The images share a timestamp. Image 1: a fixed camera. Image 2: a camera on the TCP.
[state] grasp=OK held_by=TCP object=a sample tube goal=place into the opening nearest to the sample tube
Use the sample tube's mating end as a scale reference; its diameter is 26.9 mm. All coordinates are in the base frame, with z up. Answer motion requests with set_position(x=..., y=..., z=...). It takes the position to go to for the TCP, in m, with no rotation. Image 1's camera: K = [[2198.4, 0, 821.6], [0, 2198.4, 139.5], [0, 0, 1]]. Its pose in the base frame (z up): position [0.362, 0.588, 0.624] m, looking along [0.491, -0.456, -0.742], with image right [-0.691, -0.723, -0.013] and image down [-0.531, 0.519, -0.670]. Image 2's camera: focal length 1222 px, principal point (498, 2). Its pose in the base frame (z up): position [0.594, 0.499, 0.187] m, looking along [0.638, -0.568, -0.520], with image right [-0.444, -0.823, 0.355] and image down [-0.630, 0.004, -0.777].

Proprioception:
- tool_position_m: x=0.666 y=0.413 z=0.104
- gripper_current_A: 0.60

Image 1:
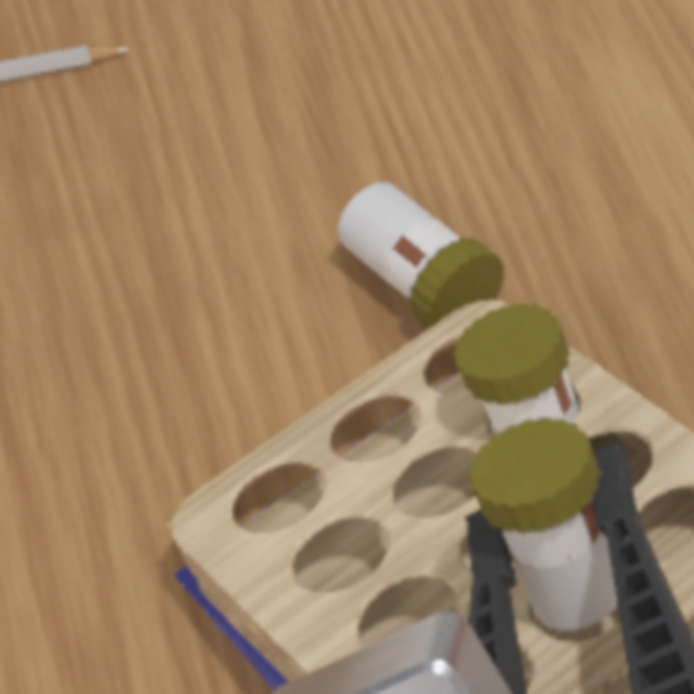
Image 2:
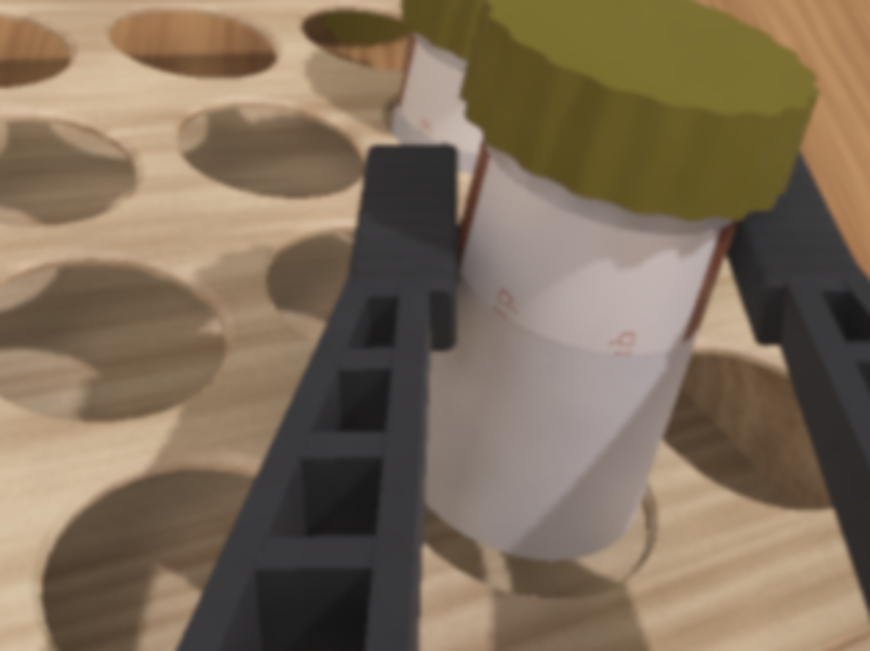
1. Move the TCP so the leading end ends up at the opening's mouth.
set_position(x=0.665, y=0.413, z=0.104)
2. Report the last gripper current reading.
0.60 A
